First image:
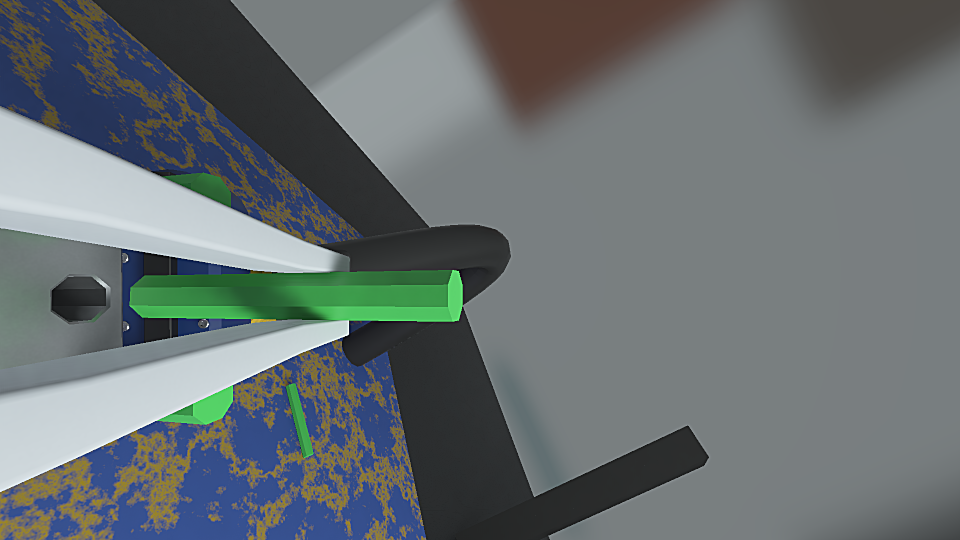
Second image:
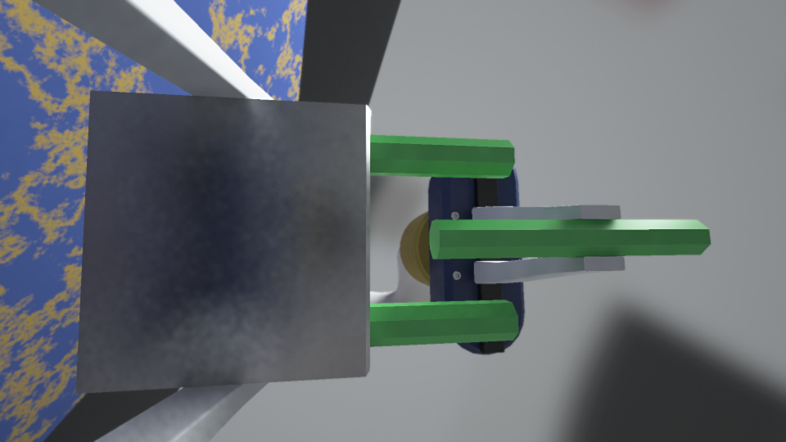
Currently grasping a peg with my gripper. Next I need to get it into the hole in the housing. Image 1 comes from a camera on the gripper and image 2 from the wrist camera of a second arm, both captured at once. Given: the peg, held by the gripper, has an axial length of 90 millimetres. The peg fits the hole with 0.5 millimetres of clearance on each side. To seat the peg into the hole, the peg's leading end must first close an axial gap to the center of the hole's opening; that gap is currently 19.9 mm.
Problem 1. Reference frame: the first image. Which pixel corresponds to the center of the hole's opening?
(82, 298)
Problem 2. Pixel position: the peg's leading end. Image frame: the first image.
(152, 296)
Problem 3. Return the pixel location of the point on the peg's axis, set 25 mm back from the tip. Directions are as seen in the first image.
(224, 296)
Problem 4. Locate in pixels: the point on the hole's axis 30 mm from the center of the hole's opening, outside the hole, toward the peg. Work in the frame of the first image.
(165, 297)
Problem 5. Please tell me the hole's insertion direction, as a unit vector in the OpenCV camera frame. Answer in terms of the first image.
[-0.97, 0.02, 0.22]
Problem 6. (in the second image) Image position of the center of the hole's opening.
(368, 239)
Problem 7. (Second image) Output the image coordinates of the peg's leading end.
(434, 239)
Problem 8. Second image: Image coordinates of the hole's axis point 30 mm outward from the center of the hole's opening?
(461, 238)
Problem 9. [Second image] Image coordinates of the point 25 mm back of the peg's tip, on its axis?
(511, 238)
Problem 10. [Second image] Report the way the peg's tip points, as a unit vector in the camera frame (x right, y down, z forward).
[-0.99, 0.00, -0.14]
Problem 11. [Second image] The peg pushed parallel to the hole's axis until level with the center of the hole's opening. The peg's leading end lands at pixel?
(368, 239)
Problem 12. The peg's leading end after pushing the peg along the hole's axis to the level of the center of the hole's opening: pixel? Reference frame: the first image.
(99, 297)
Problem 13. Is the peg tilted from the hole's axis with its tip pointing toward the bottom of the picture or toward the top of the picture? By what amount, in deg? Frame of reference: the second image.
0°
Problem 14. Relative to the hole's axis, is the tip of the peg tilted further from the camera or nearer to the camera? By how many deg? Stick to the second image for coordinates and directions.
0°
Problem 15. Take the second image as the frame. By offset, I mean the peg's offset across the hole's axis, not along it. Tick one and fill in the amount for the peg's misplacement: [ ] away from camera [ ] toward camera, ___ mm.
Toward camera, 4.3 mm
